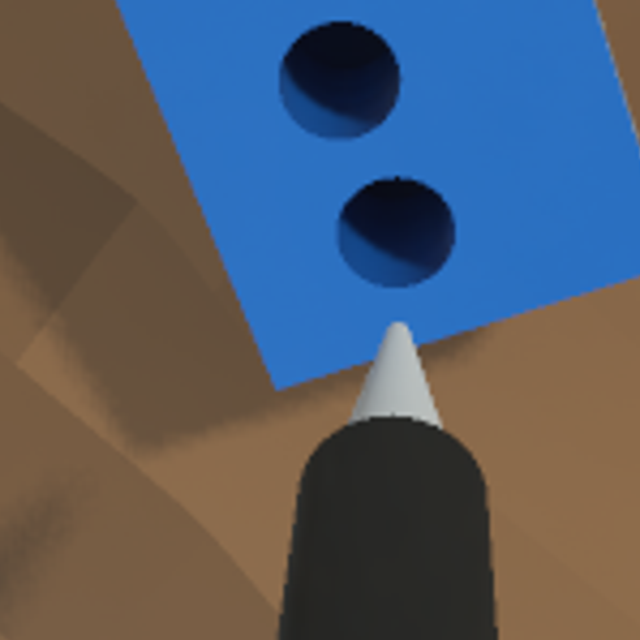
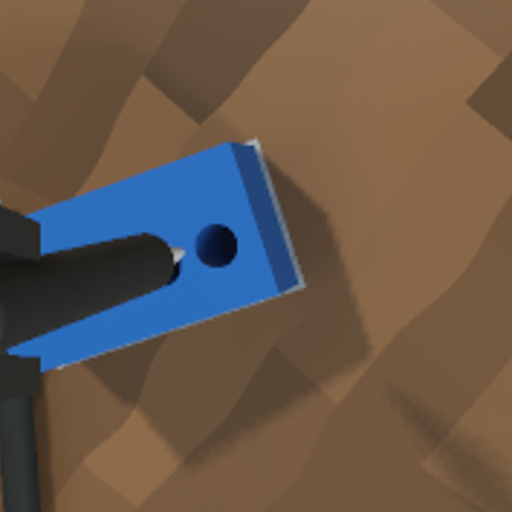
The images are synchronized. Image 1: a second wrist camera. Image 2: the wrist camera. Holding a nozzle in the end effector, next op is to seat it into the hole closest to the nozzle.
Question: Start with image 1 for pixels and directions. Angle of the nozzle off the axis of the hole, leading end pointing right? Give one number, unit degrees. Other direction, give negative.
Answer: 1

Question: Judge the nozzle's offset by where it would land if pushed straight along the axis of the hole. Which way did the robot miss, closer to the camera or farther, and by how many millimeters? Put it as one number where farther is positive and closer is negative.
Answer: -1.5 mm

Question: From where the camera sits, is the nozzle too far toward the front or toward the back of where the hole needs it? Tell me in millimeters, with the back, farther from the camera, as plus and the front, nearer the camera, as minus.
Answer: -1.5 mm

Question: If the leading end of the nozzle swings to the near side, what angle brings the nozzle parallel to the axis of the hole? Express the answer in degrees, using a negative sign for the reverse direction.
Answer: 0
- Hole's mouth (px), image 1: (395, 233)
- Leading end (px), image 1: (397, 332)
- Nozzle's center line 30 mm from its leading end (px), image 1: (390, 551)
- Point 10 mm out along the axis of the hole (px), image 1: (396, 276)
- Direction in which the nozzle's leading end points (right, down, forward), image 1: [0.15, -0.39, 0.91]
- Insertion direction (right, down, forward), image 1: [0.13, -0.39, 0.91]
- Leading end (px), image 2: (180, 252)
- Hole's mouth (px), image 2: (216, 246)
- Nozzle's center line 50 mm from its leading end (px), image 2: (99, 276)
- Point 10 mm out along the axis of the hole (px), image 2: (205, 248)
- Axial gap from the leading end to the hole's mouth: 2.48 cm
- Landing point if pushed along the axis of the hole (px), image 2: (209, 246)
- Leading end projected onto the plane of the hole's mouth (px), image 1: (395, 216)
